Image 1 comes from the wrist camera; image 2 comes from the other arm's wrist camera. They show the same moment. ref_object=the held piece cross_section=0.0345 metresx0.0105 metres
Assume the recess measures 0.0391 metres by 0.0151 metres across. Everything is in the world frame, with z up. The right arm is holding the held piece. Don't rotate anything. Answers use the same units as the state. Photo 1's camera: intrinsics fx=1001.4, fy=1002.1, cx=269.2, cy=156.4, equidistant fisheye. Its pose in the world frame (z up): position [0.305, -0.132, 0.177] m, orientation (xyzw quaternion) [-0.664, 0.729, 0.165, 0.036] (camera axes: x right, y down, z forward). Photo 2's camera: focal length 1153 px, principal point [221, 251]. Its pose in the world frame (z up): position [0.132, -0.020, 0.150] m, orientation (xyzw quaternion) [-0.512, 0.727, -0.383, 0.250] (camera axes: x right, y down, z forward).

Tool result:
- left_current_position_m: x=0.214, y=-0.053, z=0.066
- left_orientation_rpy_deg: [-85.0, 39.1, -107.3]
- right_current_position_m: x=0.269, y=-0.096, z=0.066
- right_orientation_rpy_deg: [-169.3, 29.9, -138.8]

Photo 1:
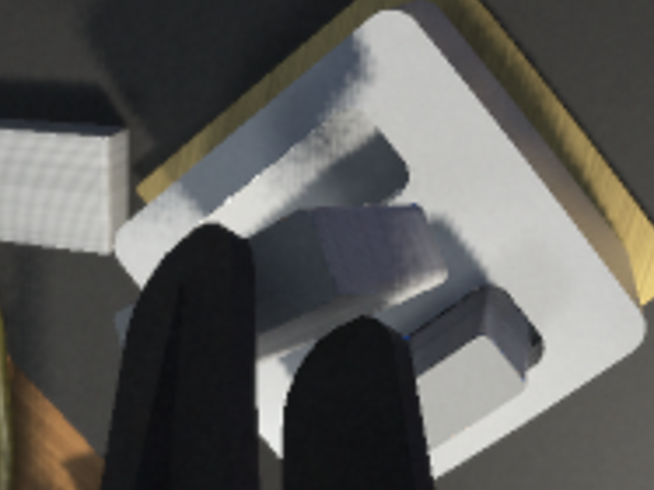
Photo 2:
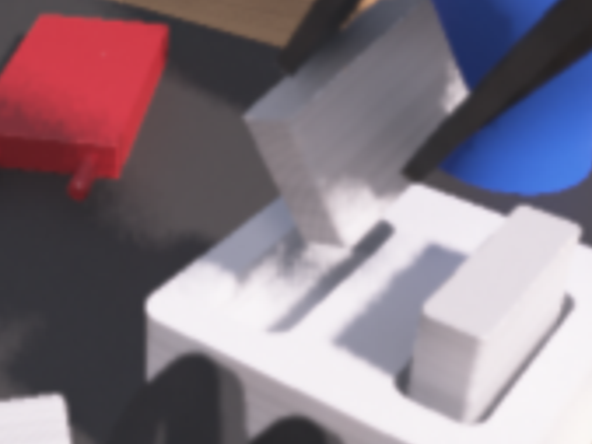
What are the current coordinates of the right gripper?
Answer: x=0.269, y=-0.096, z=0.066
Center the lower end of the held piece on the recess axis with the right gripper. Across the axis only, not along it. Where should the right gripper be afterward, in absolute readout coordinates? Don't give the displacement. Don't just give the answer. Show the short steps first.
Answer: Now at x=0.269, y=-0.096, z=0.066
Move by x=0.006, y=0.010, z=0.000
x: 0.269 + 0.006 = 0.275
y: -0.096 + 0.010 = -0.086
z: 0.066 + 0.000 = 0.066
Answer: x=0.275, y=-0.086, z=0.066
